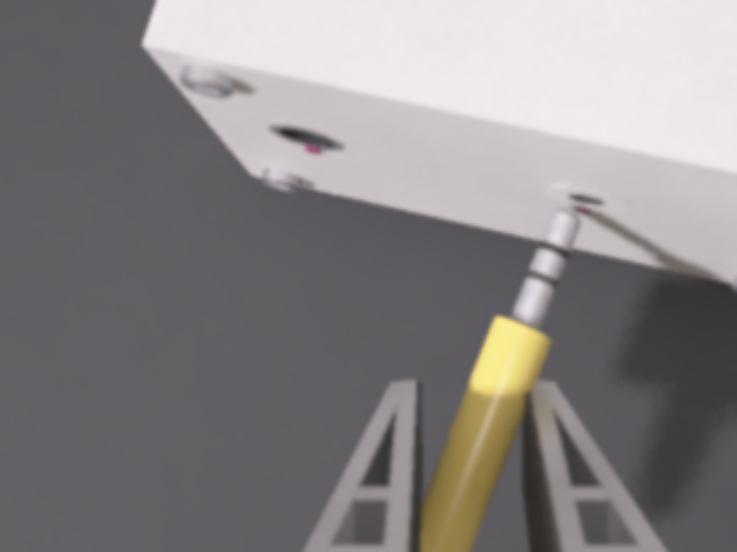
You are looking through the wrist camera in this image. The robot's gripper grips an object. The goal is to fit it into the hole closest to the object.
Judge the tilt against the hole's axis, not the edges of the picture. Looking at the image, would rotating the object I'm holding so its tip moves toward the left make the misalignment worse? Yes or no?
No
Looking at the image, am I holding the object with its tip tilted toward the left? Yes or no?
No
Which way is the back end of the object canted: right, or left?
It's canted left.
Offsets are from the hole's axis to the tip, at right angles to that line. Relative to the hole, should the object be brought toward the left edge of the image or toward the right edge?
It should be brought toward the right edge.
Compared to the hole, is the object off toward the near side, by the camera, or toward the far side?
Toward the far side, 3.0 mm.
